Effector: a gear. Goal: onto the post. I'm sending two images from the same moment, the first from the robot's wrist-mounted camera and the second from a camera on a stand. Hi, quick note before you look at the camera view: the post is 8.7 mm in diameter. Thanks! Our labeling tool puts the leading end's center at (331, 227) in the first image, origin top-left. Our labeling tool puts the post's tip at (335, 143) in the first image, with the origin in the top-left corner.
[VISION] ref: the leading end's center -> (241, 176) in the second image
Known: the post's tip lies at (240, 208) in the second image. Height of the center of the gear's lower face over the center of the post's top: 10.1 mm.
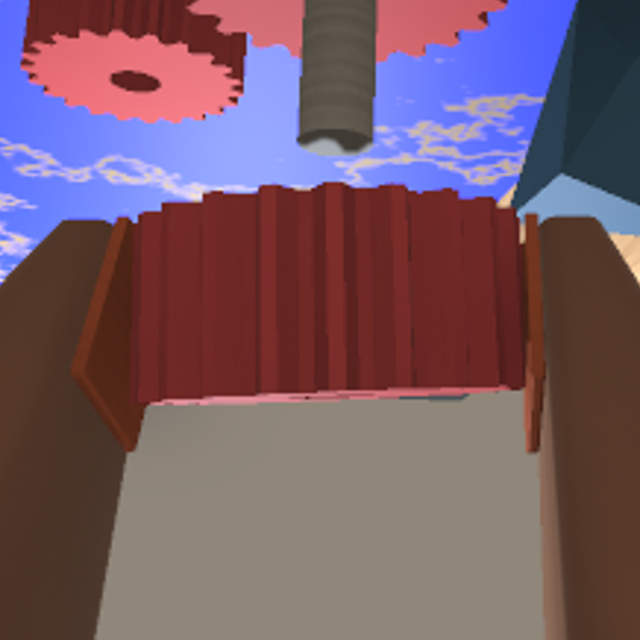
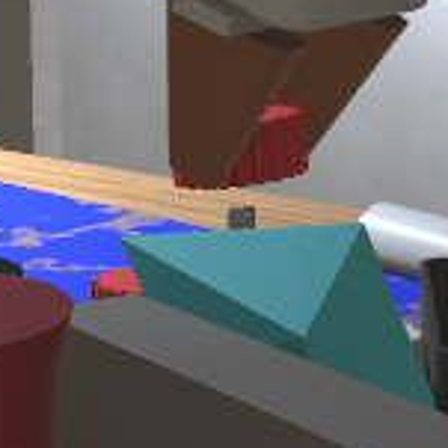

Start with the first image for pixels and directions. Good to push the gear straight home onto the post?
Not yet. Swing the gear's tail end 3° left and 6° to the near side, pivoting on its leading end. Then slide it straight on.
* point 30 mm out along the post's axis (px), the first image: (325, 410)
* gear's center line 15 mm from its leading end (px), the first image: (334, 364)
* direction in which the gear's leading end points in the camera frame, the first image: [-0.04, -0.98, 0.19]
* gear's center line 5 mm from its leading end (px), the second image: (239, 160)
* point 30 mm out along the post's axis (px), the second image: (239, 111)
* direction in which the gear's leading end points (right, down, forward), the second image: [0.12, 0.99, 0.12]
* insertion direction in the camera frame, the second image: [0.01, 0.99, 0.14]
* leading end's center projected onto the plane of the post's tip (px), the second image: (241, 208)
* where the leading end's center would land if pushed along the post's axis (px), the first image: (334, 142)
